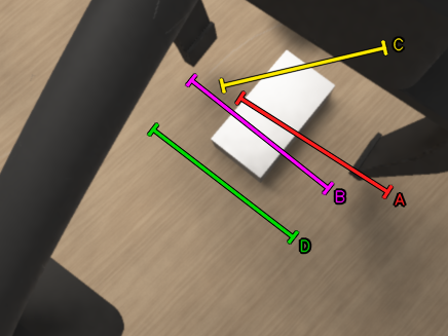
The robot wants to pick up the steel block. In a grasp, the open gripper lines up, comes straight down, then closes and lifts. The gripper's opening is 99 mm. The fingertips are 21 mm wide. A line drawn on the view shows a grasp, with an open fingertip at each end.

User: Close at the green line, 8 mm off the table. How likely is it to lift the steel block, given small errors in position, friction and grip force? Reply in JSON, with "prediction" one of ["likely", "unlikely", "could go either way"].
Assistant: {"prediction": "unlikely"}
